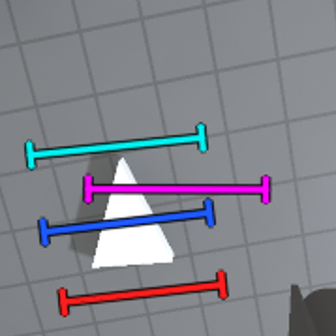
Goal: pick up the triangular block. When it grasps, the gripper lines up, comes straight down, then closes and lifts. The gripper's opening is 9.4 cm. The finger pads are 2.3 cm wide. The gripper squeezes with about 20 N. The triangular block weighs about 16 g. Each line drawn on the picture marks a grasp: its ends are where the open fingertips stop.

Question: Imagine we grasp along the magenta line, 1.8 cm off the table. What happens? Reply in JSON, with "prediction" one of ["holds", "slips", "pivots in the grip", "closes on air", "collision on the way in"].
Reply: {"prediction": "closes on air"}
